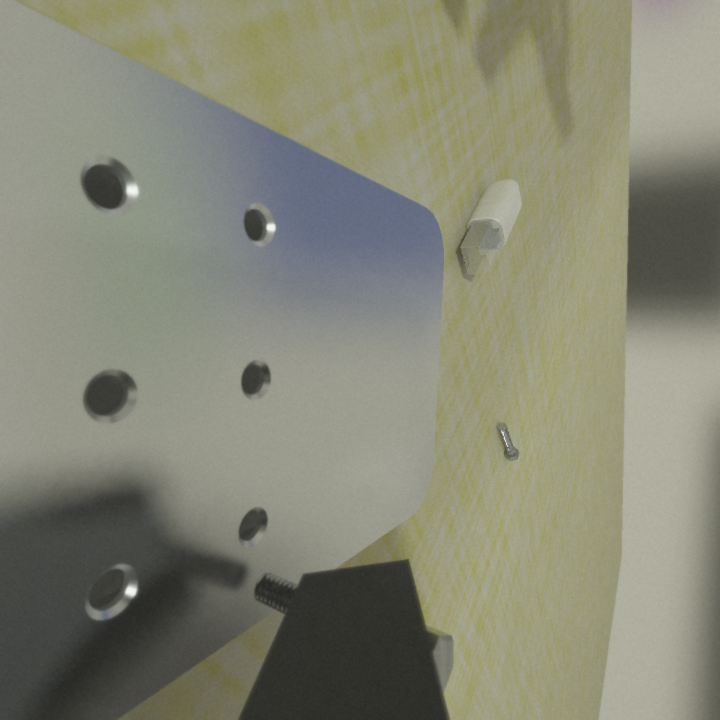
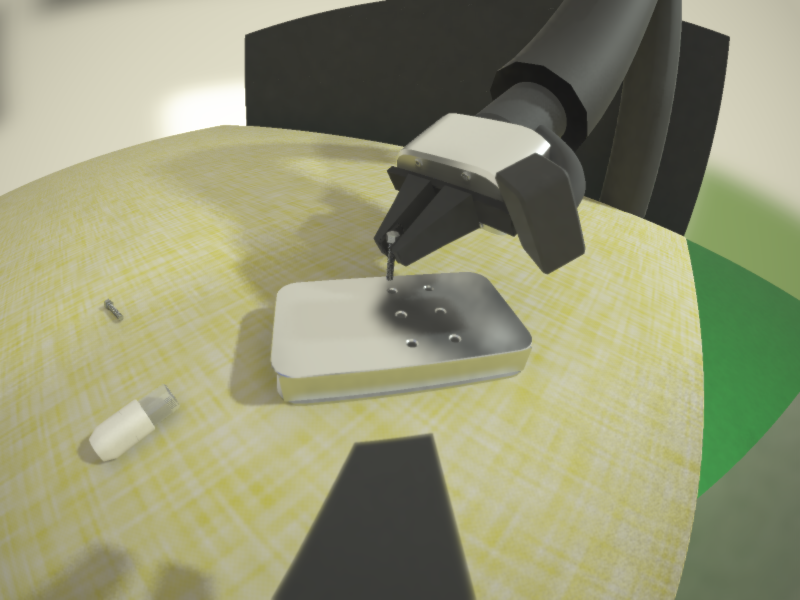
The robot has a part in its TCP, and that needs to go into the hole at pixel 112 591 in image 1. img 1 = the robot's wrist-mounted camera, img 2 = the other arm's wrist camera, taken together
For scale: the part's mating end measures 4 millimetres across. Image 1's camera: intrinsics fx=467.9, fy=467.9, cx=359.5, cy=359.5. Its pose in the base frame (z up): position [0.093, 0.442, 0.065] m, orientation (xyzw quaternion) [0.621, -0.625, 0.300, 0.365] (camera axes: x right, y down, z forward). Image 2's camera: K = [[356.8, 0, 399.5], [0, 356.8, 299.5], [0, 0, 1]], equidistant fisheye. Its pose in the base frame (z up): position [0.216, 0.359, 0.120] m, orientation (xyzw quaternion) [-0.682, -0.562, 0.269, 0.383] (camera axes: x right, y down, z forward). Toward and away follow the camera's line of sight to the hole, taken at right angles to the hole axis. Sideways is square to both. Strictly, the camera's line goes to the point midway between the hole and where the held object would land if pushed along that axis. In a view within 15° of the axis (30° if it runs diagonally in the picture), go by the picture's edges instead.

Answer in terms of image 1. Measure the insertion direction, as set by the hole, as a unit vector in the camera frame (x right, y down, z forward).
[-0.83, -0.08, 0.55]
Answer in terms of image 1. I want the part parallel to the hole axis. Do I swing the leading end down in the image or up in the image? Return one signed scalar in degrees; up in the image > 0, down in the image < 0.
+1
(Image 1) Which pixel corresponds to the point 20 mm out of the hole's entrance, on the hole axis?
(242, 677)
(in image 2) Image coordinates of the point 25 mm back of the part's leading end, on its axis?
(393, 237)
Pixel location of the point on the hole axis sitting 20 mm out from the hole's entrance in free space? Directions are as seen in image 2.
(432, 255)
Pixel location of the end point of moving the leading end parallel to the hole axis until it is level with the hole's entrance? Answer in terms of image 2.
(389, 282)
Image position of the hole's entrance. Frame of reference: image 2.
(428, 288)
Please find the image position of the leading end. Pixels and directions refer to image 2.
(389, 279)
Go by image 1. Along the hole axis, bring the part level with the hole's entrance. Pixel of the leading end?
(251, 580)
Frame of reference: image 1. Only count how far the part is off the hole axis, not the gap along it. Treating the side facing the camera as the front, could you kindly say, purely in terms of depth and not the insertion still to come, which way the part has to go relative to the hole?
Toward the front
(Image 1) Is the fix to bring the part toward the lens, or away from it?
Toward the lens, 19.9 mm.
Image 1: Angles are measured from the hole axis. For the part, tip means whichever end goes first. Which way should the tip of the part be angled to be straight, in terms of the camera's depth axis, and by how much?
Toward the camera, 2°
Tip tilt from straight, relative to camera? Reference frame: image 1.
2° away from the camera.
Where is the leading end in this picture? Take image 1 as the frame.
(263, 586)
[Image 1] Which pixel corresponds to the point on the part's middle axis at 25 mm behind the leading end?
(423, 659)
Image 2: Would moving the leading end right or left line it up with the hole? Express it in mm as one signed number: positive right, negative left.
+21.4
